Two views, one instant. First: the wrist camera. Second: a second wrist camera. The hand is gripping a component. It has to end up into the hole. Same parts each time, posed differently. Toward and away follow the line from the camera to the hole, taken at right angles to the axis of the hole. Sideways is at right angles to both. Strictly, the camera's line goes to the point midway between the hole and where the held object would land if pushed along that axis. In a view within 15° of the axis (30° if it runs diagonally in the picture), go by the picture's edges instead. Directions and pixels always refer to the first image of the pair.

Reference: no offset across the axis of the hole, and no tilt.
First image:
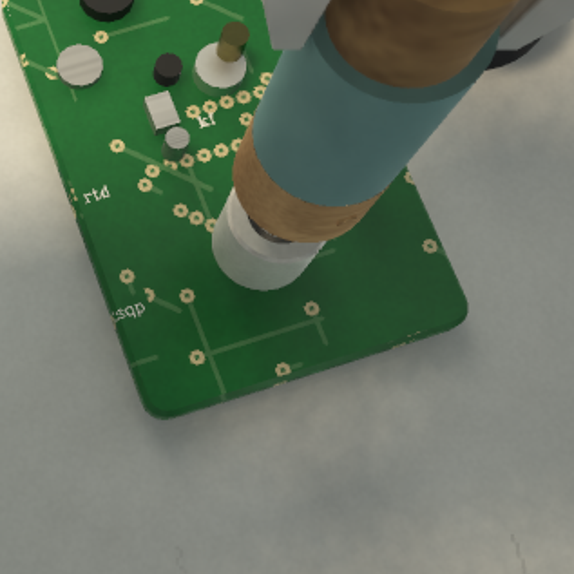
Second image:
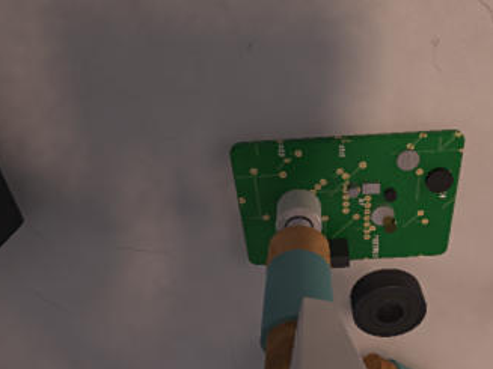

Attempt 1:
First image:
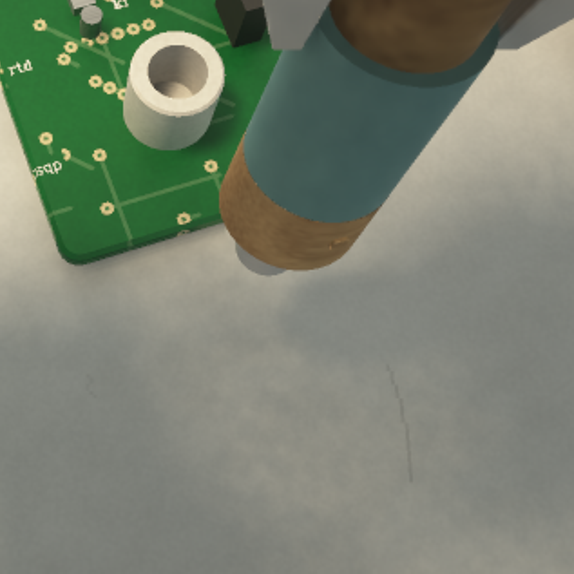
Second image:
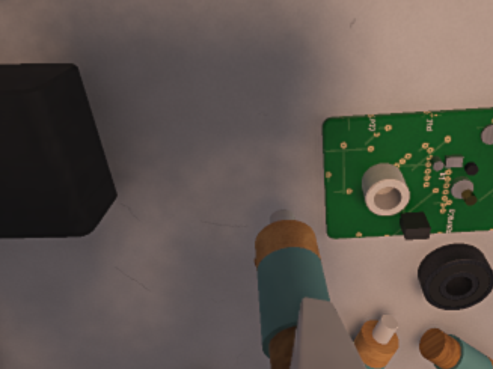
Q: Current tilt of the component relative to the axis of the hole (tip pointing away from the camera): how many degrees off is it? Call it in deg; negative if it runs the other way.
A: -10
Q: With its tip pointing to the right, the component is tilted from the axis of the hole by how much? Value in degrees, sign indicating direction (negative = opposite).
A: 0
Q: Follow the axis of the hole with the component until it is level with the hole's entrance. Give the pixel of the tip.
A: (245, 279)

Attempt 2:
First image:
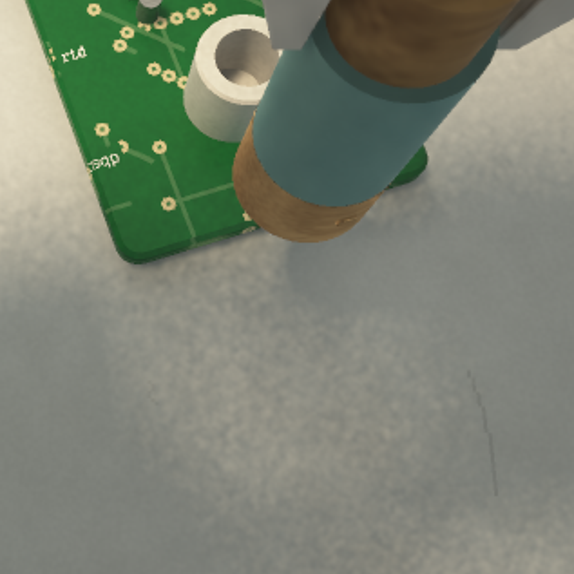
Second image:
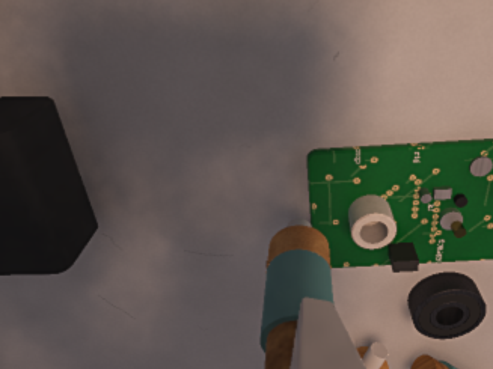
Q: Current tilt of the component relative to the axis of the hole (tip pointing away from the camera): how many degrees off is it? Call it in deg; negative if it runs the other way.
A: 0
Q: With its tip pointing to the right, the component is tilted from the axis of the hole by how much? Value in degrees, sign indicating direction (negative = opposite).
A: 0
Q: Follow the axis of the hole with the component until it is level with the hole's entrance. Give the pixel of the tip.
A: (279, 214)

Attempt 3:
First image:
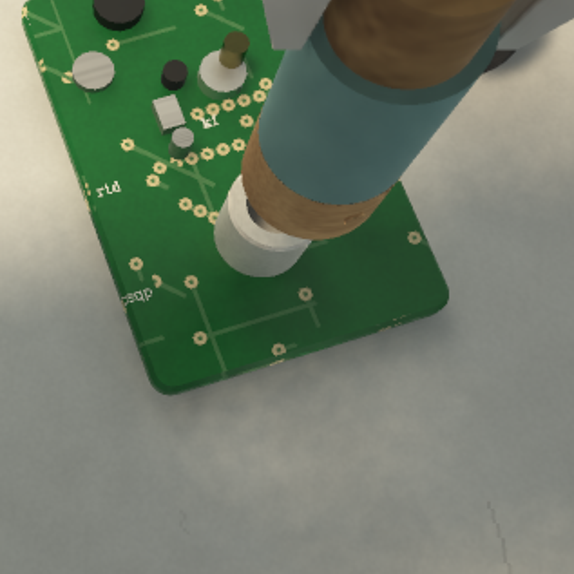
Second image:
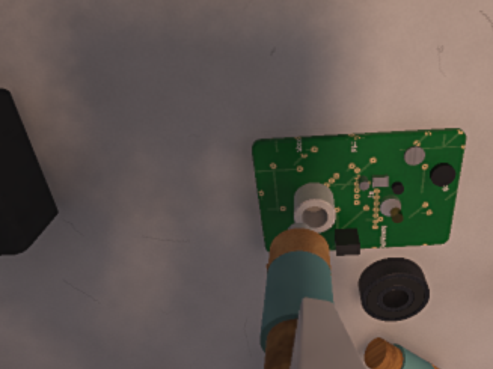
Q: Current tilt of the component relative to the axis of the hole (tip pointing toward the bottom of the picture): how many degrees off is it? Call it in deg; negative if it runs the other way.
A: -1
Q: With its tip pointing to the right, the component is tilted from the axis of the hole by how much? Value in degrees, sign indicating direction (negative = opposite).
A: +2
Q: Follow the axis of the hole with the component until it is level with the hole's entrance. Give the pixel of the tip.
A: (271, 240)

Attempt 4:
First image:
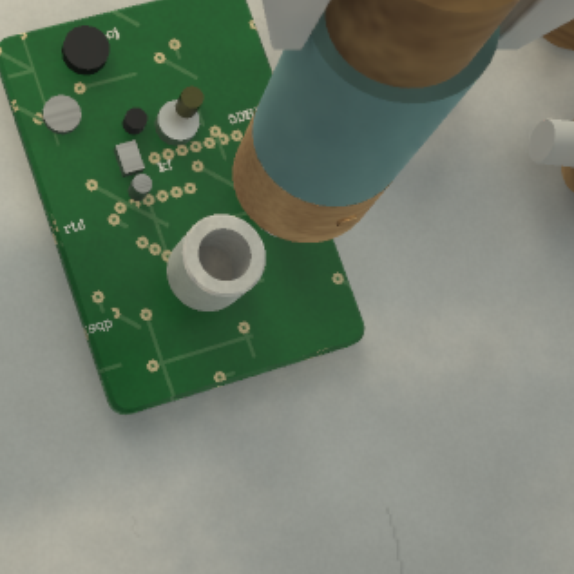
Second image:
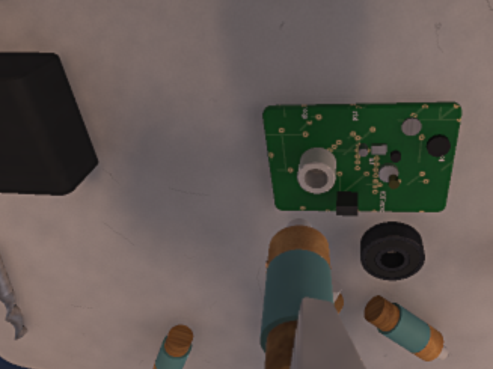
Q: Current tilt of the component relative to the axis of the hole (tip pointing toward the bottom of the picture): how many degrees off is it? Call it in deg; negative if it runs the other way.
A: +5
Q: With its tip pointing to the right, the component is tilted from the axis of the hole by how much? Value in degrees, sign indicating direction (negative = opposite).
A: +6
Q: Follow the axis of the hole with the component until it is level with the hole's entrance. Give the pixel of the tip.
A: (211, 274)

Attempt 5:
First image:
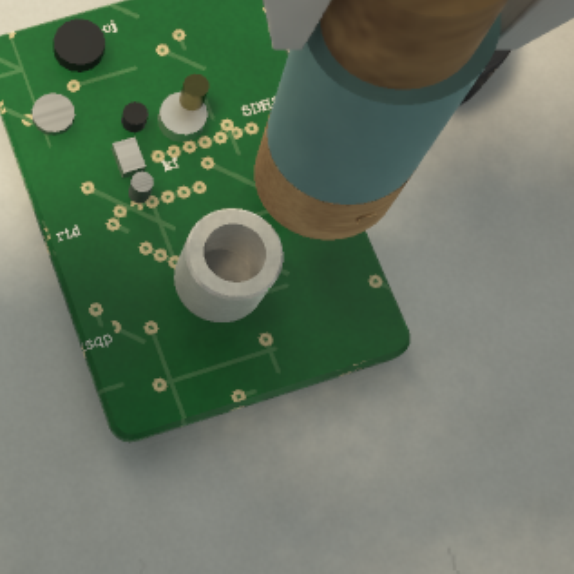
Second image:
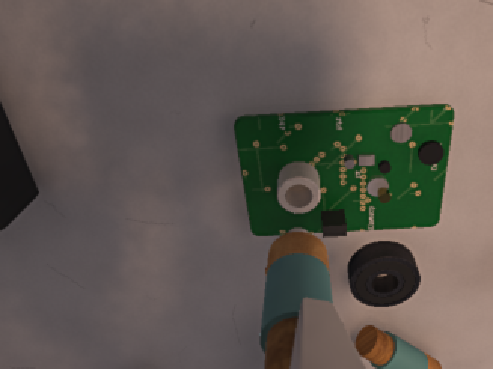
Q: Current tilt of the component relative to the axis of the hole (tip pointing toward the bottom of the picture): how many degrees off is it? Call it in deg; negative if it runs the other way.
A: -1
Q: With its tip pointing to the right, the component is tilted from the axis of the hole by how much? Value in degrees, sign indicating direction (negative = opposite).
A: +6
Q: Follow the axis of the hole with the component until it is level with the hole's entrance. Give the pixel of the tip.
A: (285, 242)
